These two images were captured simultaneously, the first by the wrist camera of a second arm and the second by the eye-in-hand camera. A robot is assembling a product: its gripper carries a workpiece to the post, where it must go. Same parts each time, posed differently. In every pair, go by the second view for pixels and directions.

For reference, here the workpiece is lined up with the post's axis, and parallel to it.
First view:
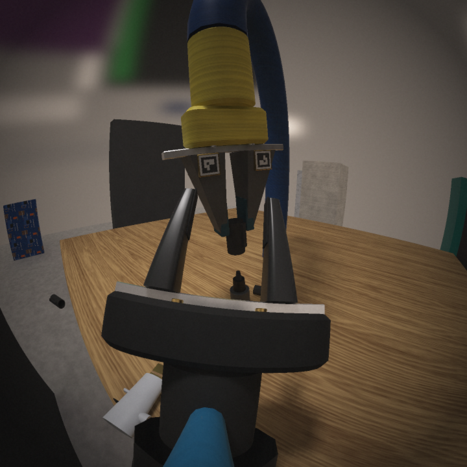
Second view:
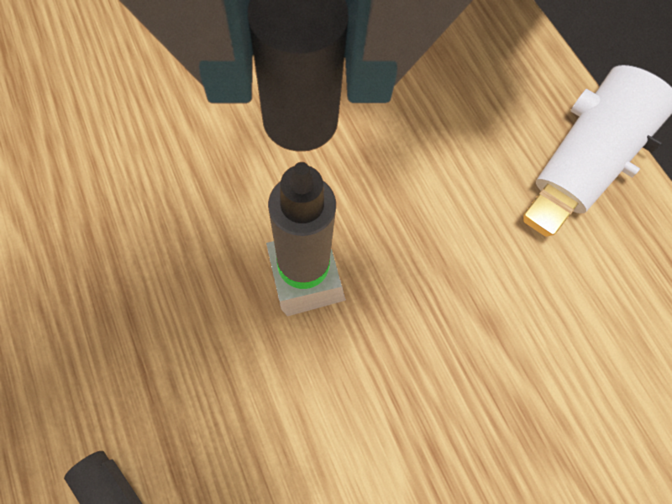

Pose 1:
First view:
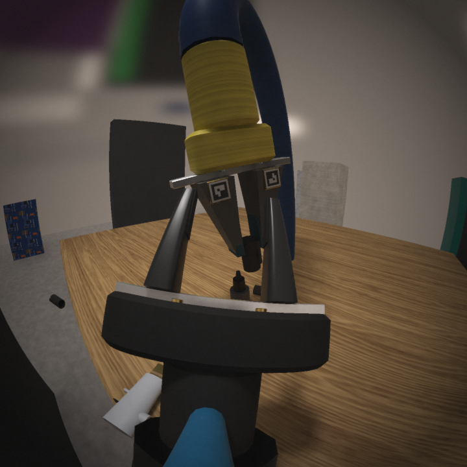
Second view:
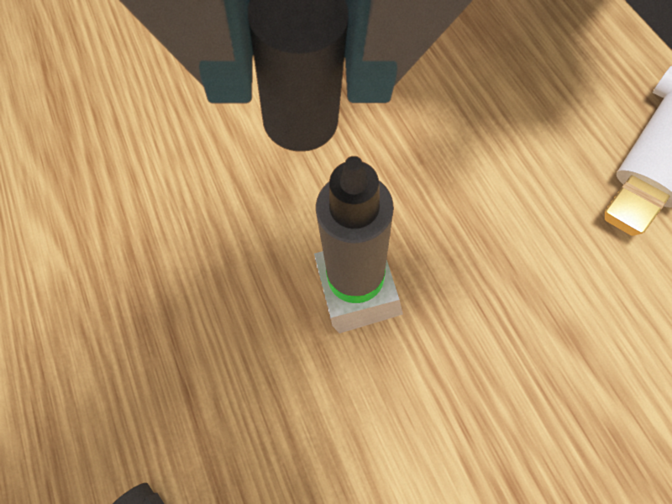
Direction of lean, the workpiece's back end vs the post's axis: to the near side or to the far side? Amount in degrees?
Near side, 2 deg
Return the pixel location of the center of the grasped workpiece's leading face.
[300, 119]
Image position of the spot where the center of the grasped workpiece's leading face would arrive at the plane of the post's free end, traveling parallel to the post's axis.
[302, 132]
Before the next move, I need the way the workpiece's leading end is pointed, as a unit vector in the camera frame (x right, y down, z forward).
[-0.05, 0.34, 0.94]

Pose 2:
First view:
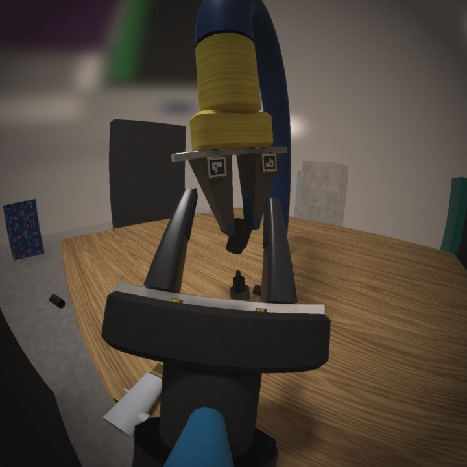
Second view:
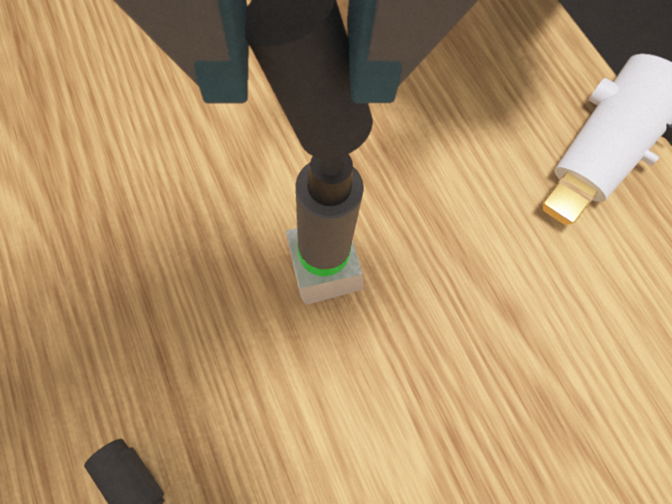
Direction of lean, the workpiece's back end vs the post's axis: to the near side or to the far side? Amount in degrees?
Far side, 7 deg
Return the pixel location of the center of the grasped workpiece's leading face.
[335, 128]
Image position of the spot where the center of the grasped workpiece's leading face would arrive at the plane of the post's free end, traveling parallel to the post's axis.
[331, 173]
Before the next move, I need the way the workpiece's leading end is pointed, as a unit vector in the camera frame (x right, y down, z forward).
[0.27, 0.45, 0.85]

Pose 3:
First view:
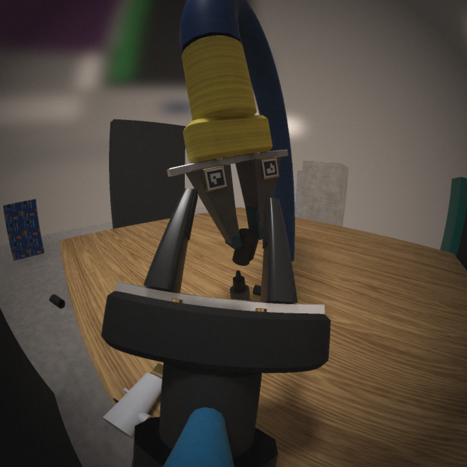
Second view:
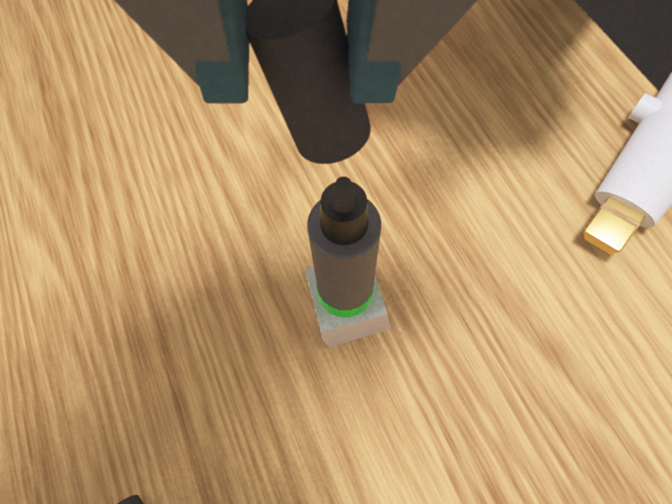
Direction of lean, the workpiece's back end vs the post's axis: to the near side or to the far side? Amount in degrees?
Far side, 10 deg
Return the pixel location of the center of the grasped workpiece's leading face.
[333, 135]
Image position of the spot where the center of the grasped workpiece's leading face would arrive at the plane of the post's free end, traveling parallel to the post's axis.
[334, 168]
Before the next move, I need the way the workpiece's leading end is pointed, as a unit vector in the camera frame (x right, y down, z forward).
[0.25, 0.53, 0.81]
